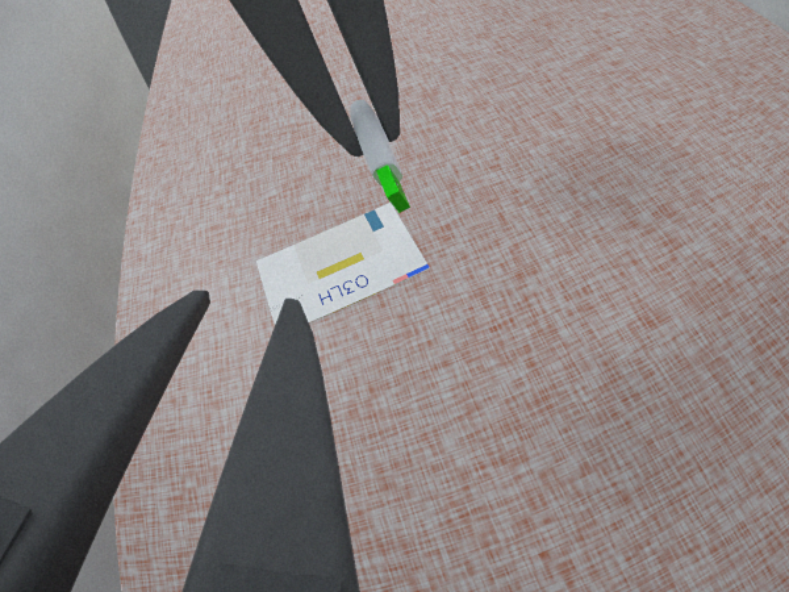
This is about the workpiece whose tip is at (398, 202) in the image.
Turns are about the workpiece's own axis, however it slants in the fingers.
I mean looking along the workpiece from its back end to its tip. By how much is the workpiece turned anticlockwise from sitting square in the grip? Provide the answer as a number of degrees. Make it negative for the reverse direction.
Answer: -12.7

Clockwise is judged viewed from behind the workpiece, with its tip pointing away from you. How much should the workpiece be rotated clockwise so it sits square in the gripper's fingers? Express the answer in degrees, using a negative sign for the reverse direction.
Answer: -12.7

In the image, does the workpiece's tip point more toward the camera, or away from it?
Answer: toward
